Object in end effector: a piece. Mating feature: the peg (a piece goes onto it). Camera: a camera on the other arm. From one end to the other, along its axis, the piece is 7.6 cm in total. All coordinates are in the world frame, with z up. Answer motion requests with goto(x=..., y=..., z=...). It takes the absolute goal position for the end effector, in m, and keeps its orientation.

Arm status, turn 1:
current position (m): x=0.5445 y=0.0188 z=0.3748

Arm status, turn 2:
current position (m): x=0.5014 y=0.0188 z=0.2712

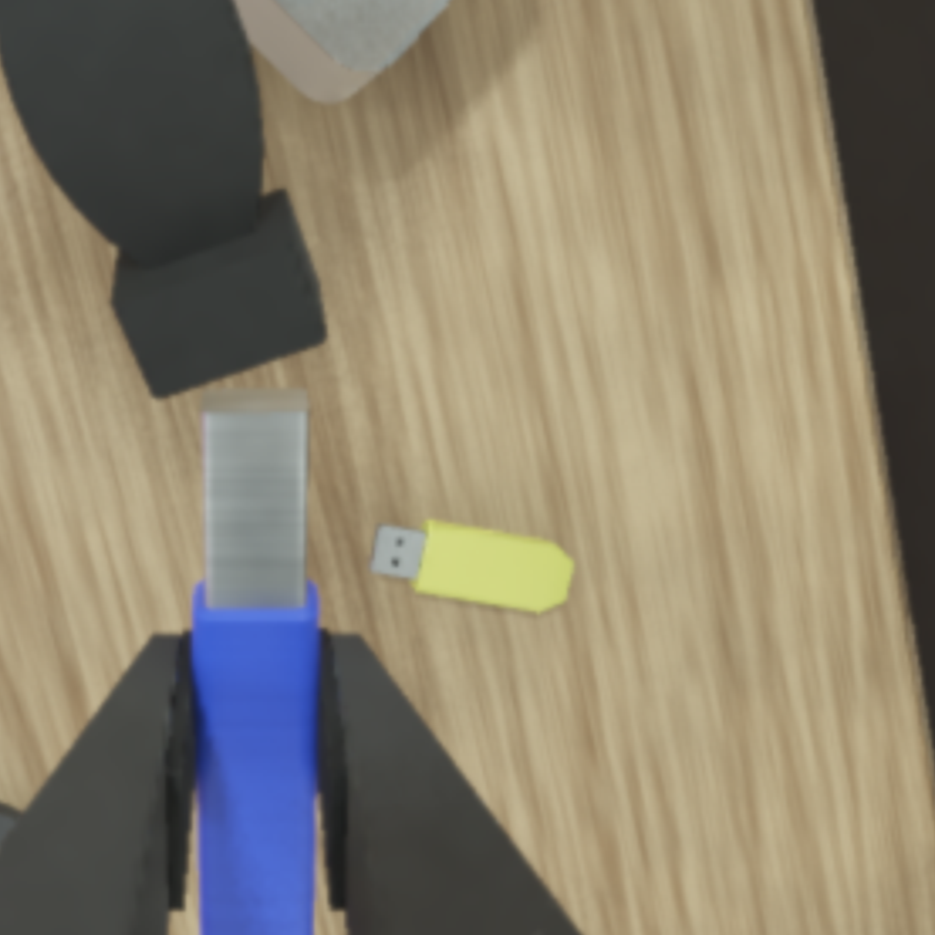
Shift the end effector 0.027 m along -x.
goto(x=0.4744, y=0.0188, z=0.2712)

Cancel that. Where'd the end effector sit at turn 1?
x=0.5445 y=0.0188 z=0.3748
